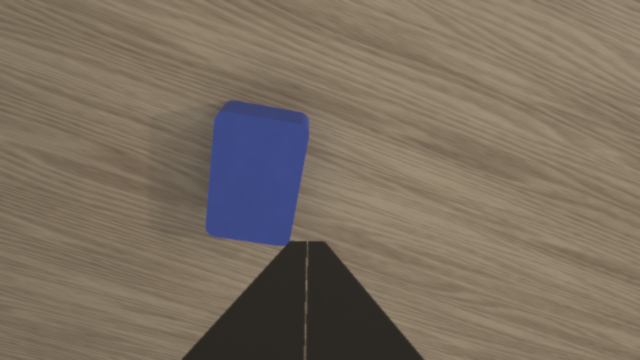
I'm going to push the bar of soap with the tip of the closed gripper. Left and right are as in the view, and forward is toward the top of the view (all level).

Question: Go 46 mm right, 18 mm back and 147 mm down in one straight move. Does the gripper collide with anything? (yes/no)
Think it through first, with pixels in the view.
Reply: Path of the gripper's tip: (307, 249) to (384, 136)
Height above the table: 152 mm to 5 mm
Nothing is in the way.
Answer: no
